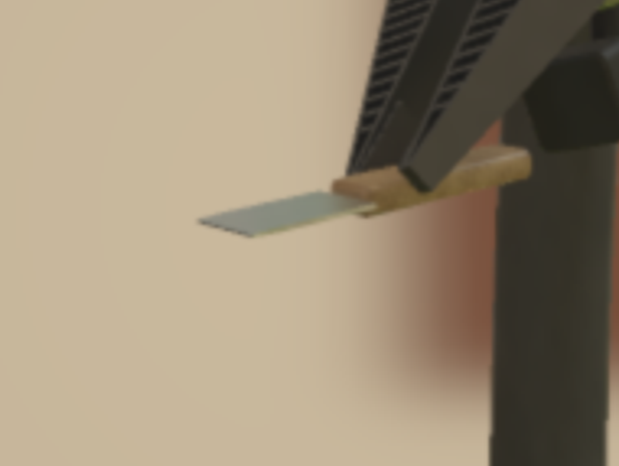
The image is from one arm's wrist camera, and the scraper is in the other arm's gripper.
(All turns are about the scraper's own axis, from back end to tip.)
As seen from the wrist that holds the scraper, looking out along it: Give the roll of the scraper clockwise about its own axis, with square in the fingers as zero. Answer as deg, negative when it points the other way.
-19
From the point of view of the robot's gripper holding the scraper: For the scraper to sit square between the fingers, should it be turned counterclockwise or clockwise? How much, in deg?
clockwise, 19°
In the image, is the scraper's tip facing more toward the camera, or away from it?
toward
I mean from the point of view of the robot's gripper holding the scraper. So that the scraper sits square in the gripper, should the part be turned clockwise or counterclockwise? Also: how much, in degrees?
clockwise, 19°
